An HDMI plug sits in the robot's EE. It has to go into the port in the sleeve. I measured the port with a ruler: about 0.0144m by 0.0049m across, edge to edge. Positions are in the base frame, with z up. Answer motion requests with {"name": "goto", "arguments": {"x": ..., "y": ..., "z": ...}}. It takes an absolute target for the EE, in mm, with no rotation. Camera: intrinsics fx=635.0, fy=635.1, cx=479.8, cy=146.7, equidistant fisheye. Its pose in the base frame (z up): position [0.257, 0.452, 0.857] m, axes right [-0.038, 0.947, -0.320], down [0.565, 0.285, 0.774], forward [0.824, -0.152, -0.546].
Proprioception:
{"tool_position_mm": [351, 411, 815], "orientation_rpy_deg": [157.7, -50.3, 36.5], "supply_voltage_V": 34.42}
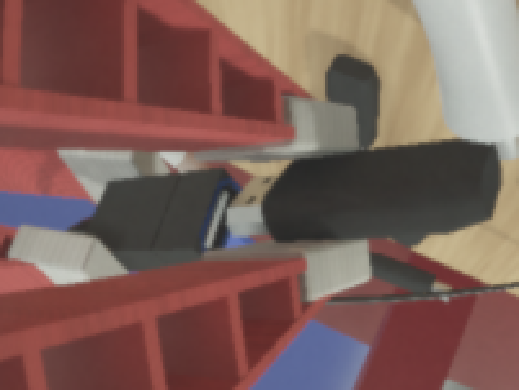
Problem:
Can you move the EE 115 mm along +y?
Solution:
{"name": "goto", "arguments": {"x": 351, "y": 526, "z": 815}}
